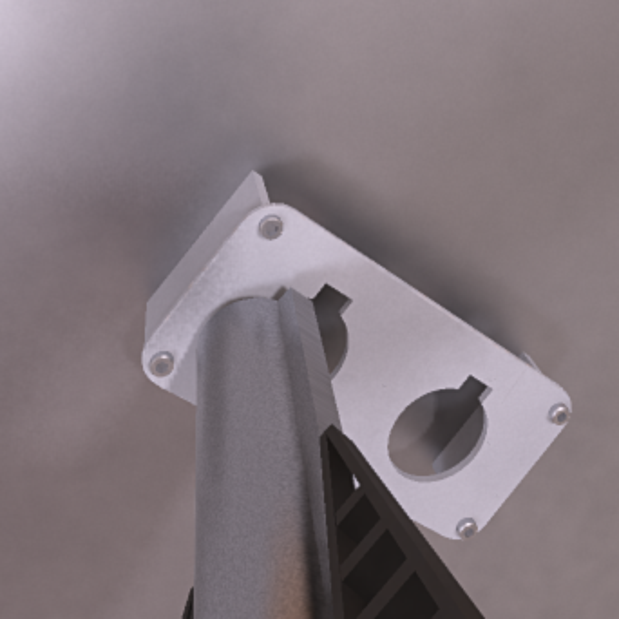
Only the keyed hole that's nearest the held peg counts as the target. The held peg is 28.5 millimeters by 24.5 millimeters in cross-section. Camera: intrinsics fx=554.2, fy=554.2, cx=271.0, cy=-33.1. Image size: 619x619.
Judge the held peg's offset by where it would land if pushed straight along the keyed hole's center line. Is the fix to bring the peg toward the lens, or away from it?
Away from the lens, 6.9 mm.
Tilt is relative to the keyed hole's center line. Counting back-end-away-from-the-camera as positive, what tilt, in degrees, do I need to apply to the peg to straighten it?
-4 degrees
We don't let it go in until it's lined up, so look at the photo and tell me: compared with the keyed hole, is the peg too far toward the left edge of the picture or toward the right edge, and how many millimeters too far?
Toward the left edge, 8.4 mm
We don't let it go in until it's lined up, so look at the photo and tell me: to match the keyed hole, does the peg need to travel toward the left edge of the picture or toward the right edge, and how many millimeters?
Toward the right edge, 8.4 mm
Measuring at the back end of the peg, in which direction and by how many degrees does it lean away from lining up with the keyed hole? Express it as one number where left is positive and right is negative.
+4°
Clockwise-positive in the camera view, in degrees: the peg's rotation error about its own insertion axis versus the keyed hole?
2°
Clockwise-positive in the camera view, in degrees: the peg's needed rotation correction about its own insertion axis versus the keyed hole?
-2°
